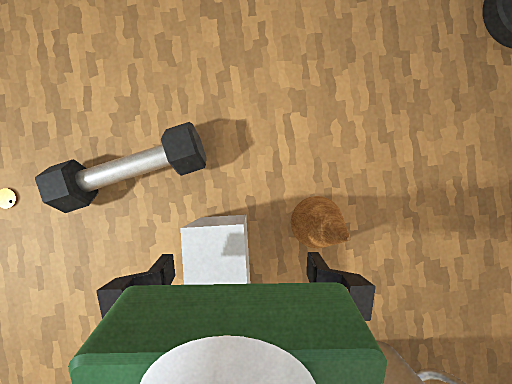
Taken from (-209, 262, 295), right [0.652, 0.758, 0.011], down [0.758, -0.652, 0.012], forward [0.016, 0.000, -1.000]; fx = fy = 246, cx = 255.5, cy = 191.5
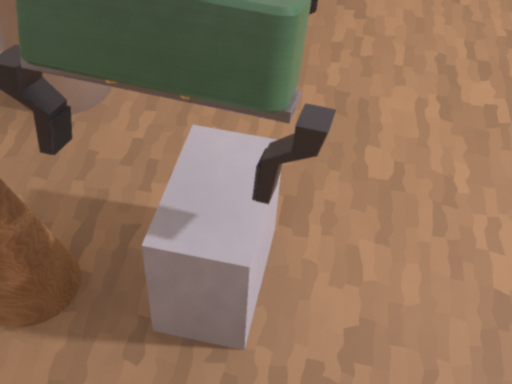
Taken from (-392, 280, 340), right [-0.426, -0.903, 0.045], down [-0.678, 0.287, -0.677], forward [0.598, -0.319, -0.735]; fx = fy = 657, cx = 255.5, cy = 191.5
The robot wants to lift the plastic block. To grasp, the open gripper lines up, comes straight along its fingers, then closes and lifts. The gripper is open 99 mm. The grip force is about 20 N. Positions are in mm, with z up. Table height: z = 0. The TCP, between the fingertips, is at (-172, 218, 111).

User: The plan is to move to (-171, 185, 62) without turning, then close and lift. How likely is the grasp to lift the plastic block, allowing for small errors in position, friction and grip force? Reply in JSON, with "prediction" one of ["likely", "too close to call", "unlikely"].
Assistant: {"prediction": "likely"}

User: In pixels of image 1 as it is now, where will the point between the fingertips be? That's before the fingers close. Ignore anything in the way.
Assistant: (218, 272)

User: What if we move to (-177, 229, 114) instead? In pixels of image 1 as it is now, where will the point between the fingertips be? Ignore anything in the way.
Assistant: (247, 250)

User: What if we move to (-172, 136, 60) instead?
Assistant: (178, 303)

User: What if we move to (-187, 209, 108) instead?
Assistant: (219, 256)

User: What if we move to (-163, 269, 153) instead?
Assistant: (315, 240)
